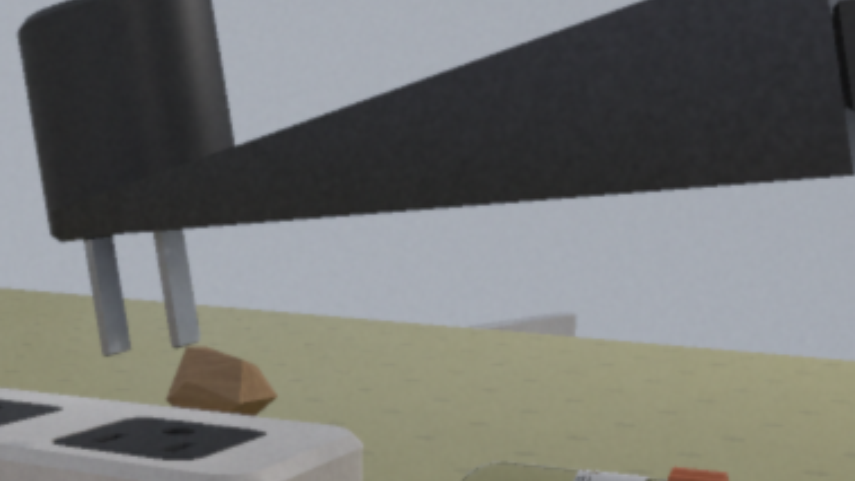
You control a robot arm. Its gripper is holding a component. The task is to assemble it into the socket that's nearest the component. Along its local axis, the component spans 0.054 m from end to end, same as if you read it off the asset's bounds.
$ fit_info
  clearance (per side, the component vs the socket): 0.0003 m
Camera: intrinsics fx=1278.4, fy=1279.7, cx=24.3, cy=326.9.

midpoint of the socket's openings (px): (159, 437)
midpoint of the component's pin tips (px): (168, 345)
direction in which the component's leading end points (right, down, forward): [0.16, 0.99, 0.04]
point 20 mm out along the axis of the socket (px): (160, 313)
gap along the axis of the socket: 14.9 mm
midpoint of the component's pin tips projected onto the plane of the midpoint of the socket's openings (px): (167, 438)
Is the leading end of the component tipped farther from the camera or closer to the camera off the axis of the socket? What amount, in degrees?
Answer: closer, 3°
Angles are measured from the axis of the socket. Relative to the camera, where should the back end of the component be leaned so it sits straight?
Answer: Toward the camera
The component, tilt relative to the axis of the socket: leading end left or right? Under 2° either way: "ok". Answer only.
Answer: right
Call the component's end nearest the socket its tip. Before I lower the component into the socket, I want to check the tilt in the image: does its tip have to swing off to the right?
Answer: No
